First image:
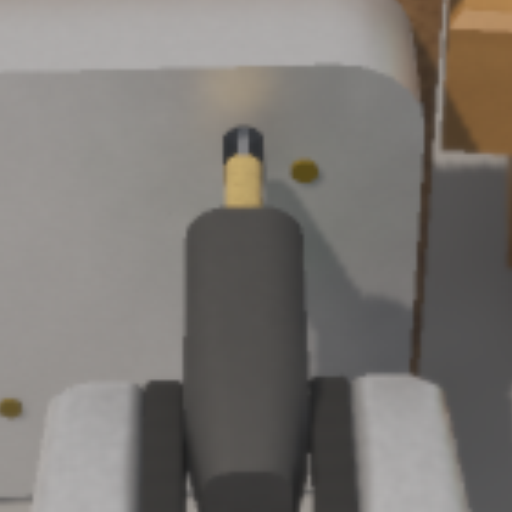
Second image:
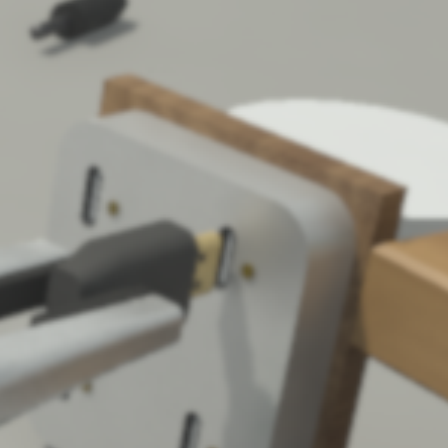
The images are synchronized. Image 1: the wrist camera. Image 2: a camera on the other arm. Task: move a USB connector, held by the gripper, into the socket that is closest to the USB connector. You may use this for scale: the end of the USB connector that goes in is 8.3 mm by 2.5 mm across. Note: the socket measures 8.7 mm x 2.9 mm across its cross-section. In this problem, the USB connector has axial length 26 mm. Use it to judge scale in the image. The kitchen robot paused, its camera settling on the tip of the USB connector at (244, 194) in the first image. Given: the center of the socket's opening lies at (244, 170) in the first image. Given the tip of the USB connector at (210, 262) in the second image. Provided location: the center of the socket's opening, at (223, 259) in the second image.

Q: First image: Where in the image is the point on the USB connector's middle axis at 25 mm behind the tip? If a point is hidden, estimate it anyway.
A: (248, 501)
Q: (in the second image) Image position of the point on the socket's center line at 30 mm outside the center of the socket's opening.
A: (53, 309)
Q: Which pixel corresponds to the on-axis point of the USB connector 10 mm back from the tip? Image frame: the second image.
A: (156, 278)
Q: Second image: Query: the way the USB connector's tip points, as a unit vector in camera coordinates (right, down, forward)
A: [0.76, -0.28, 0.59]
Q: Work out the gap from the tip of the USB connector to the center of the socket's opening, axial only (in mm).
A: 2.3 mm
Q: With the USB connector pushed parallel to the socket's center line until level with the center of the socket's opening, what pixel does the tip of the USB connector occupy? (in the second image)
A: (222, 258)
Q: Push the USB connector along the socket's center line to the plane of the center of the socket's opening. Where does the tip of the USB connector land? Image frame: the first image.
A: (243, 170)
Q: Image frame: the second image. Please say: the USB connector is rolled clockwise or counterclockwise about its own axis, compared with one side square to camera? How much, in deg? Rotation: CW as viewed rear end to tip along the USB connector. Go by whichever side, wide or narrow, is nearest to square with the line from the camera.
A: clockwise, 33°
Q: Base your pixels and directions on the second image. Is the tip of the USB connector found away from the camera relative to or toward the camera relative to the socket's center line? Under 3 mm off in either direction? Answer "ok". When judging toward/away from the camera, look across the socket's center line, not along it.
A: ok
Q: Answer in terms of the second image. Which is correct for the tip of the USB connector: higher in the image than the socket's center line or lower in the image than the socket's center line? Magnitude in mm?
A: 0.0 mm
